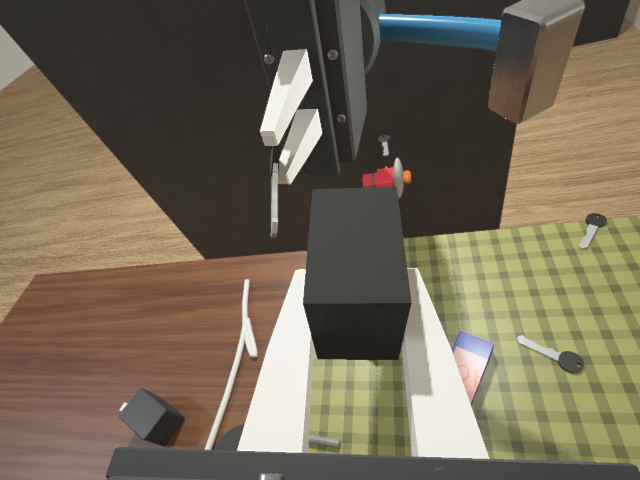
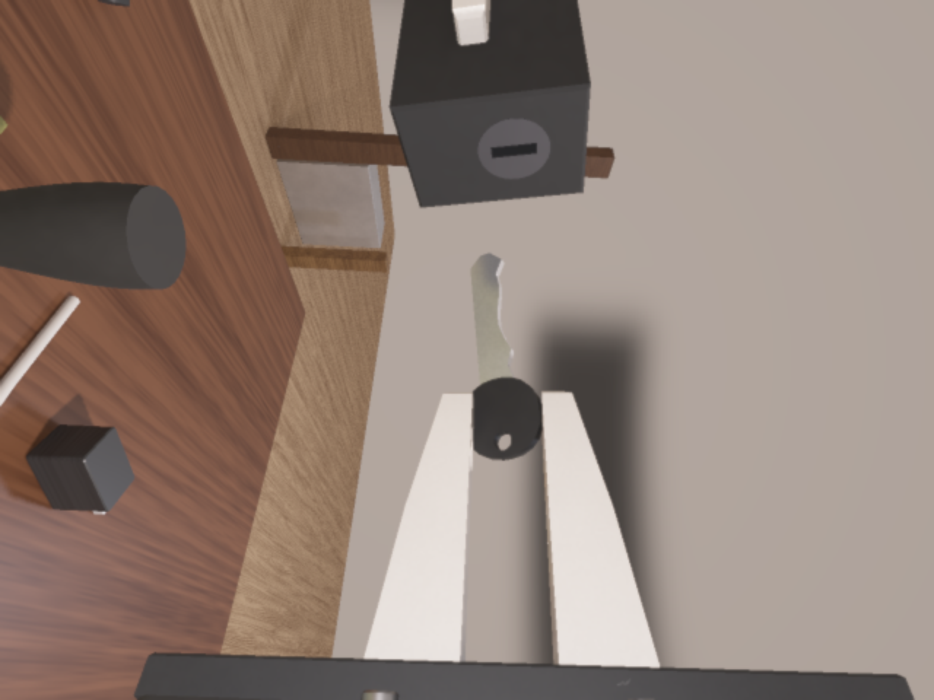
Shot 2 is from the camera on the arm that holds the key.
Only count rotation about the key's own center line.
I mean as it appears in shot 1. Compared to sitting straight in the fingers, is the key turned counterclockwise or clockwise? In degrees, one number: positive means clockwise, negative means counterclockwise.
20
